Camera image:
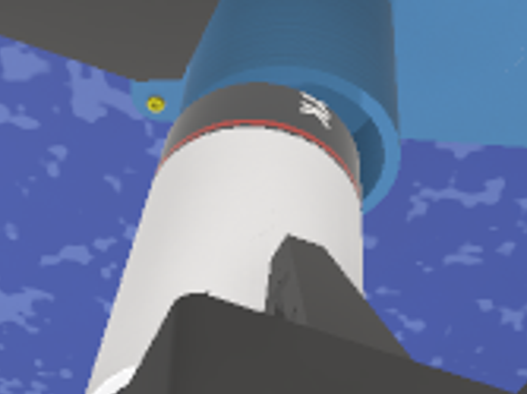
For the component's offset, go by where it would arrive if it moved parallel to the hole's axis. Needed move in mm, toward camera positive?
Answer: -1.6 mm
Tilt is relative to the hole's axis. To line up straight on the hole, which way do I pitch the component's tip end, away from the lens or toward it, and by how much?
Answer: Toward the lens, 10.6°
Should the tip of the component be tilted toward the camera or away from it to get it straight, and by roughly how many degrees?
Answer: Toward the camera, 10.6°
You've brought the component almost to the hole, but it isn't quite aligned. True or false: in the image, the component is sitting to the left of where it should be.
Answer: True
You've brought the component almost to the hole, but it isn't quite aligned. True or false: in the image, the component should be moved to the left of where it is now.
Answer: False
